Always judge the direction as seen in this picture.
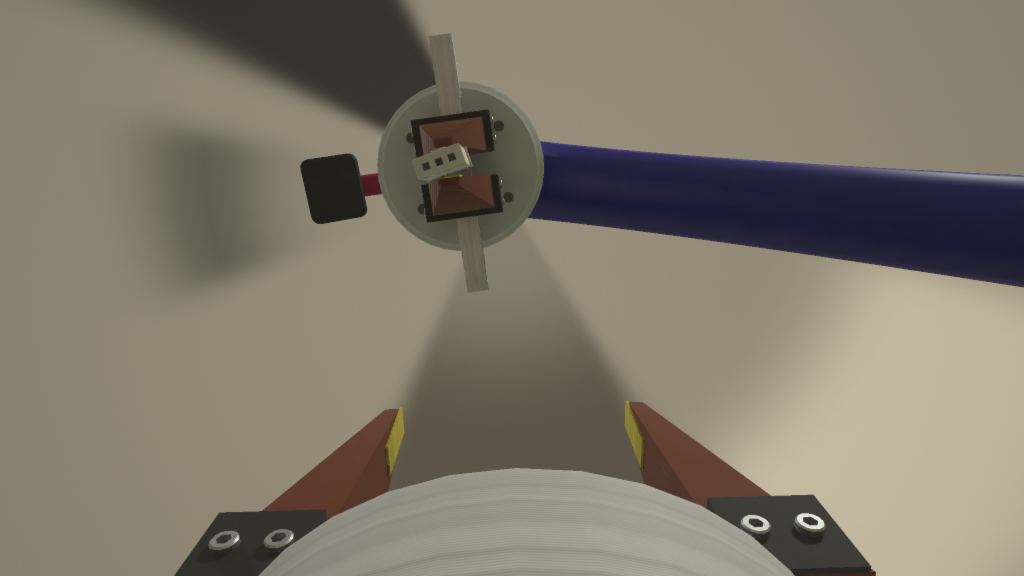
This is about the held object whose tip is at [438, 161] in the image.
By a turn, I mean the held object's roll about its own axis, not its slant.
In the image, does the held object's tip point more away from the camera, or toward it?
toward
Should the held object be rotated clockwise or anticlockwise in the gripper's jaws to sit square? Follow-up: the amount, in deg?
clockwise, 11.8°
